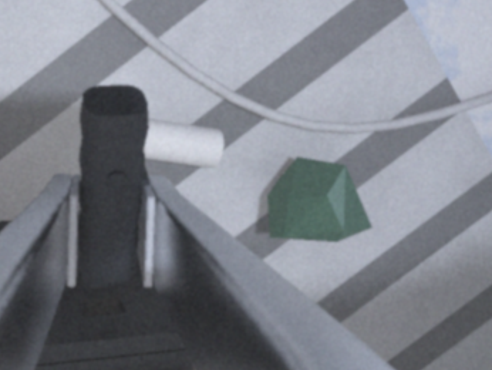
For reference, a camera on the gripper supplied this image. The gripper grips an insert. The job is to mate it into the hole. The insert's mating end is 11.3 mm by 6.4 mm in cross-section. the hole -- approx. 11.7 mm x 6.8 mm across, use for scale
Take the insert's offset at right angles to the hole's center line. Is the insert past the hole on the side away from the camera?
No
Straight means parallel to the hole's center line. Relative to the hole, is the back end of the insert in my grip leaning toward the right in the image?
Yes
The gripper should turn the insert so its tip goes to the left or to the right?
So the tip goes to the right.
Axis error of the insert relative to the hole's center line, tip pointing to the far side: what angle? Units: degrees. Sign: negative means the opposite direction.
15.1
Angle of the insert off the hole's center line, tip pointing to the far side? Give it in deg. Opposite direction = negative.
15.1
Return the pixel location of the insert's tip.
[105, 277]
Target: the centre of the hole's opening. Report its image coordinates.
[103, 306]
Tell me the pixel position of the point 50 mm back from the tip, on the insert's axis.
[114, 118]
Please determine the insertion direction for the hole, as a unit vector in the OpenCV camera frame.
[-0.02, 0.96, 0.27]
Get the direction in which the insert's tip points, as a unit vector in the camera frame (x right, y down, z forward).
[-0.06, 0.86, 0.51]
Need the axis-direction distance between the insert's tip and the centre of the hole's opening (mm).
9.9 mm
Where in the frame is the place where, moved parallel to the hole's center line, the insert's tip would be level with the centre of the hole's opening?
[105, 309]
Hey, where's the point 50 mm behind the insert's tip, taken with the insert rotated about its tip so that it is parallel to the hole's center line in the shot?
[106, 93]
